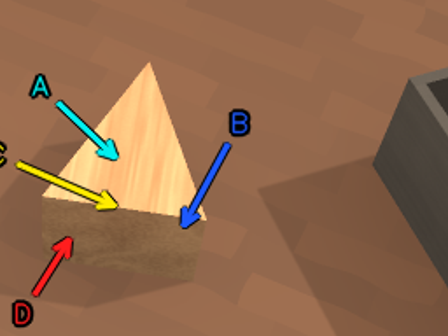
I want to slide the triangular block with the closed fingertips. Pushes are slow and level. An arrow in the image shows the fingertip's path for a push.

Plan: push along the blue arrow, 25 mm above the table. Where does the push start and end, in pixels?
From [227, 145] to [184, 224]

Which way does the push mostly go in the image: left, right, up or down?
down

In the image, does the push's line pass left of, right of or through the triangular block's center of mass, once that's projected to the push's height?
Right of it

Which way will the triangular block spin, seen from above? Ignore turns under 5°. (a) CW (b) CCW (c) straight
a
